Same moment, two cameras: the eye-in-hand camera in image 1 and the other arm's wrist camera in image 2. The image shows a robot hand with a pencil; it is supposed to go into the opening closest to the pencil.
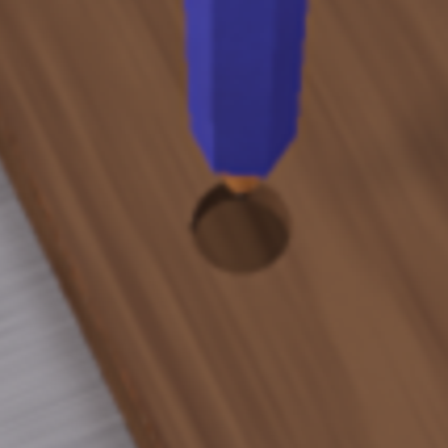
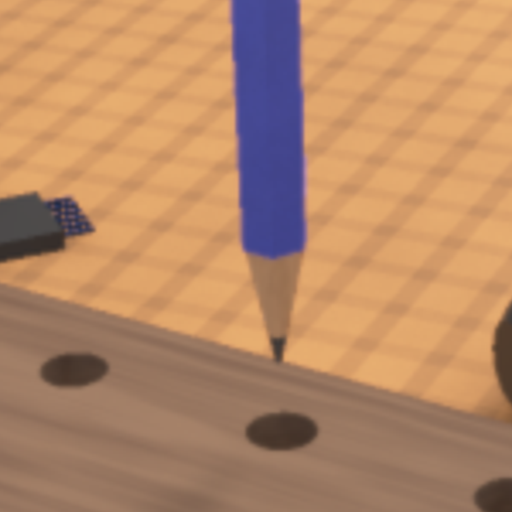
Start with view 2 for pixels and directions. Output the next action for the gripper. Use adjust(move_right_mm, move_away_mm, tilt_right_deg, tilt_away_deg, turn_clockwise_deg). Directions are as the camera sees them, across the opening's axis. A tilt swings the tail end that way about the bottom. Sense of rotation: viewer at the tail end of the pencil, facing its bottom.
adjust(0.1, -0.1, 0, 0, 0)
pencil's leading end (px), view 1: (242, 193)
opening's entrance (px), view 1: (241, 226)
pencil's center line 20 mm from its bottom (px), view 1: (243, 108)
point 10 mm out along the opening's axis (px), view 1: (242, 189)
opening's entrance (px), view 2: (281, 431)
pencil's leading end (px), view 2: (278, 361)
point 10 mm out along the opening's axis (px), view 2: (279, 356)
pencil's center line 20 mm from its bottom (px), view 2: (272, 199)
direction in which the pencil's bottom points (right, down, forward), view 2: [0.04, 0.77, 0.63]
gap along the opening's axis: 9.3 mm
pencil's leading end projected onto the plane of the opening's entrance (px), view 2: (281, 430)
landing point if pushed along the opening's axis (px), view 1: (241, 227)
